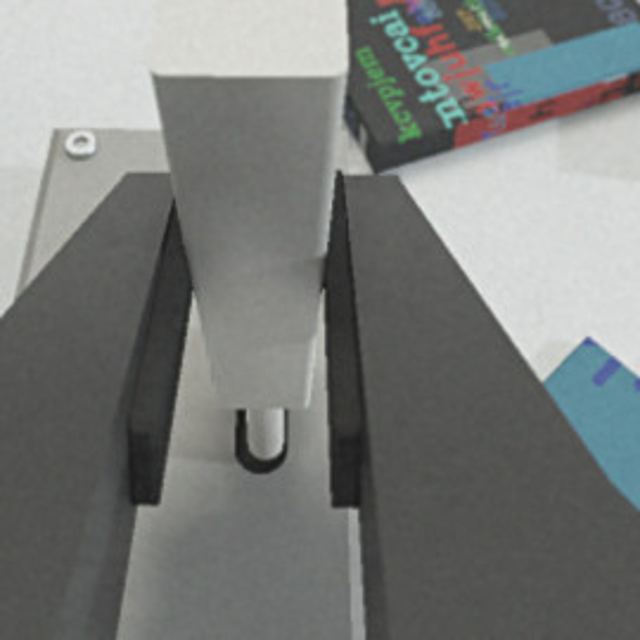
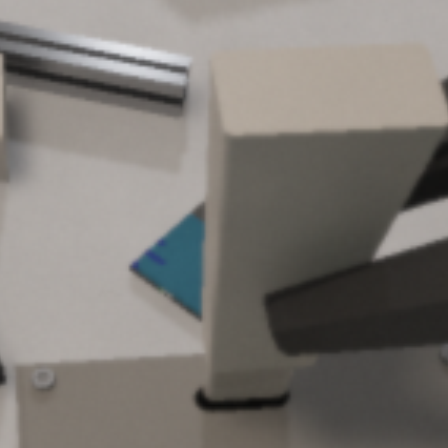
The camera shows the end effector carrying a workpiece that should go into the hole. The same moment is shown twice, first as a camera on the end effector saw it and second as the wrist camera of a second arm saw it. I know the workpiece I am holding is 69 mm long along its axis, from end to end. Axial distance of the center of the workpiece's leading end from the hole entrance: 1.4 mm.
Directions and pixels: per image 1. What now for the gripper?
It's lined up and straight, so guide it straight in.
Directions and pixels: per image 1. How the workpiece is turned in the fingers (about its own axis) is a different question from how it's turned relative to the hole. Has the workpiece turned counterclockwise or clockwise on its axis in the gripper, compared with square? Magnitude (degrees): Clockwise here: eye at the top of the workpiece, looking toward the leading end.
0°
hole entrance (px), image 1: [262, 396]
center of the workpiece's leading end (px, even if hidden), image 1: [267, 394]
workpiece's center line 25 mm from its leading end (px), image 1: [263, 271]
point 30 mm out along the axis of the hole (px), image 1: [258, 247]
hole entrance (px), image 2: [242, 396]
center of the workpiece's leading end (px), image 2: [245, 390]
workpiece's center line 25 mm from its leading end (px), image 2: [267, 310]
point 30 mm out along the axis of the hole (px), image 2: [269, 298]
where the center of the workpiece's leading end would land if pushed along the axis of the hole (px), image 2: [244, 393]
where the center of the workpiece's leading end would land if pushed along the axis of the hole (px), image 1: [267, 400]
